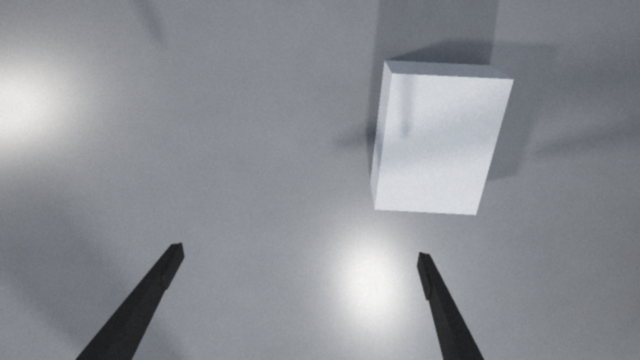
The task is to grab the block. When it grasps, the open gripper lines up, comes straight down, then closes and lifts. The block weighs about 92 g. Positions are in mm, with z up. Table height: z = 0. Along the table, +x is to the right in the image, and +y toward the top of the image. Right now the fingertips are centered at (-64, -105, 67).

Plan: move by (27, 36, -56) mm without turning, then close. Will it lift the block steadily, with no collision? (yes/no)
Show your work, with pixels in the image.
Open fingertips: (263, 126) and (460, 132)
Their height above the table: 11 mm
Way in: a finger hits the block at (472, 138).
Answer: no

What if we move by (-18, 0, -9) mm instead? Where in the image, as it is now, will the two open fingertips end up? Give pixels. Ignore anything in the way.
(151, 235) and (373, 243)

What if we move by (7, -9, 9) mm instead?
(196, 280) and (435, 289)

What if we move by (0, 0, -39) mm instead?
(209, 202) and (403, 209)

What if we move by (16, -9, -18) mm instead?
(232, 241) and (441, 249)

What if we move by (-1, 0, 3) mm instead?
(178, 254) and (415, 263)

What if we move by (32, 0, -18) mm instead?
(264, 226) and (479, 234)

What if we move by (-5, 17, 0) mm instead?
(163, 216) and (409, 225)

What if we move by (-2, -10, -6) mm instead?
(187, 259) and (408, 268)
